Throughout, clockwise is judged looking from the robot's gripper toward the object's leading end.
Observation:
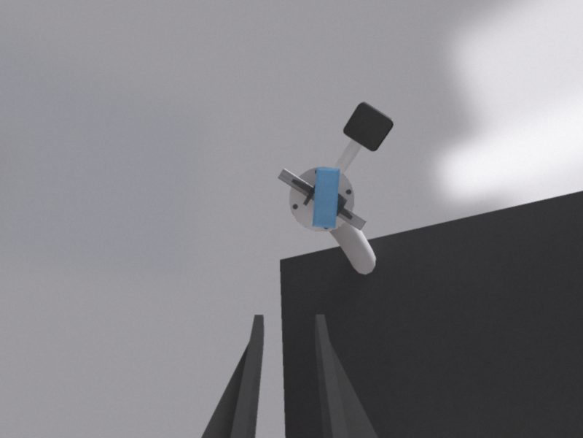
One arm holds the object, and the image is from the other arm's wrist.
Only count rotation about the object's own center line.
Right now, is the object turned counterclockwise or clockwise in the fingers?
clockwise
